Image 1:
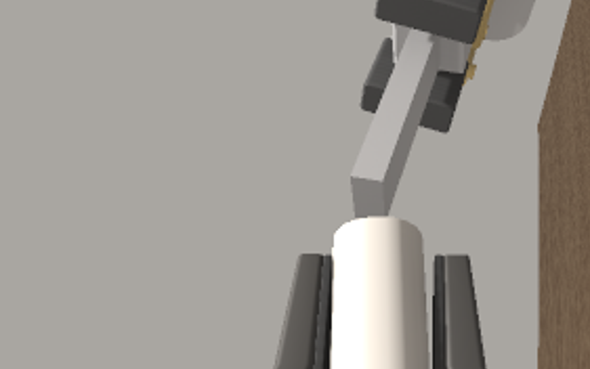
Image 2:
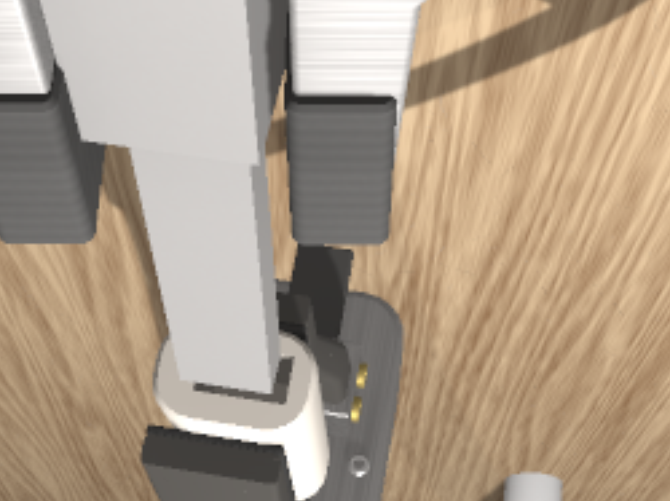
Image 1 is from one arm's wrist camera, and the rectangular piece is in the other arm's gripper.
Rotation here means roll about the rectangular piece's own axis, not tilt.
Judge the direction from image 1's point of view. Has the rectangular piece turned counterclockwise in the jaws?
yes
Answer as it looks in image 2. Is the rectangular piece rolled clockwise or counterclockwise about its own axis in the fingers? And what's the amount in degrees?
10° clockwise
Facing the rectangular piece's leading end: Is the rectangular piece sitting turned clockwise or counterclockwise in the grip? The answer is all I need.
counterclockwise
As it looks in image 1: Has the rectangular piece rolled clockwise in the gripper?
no
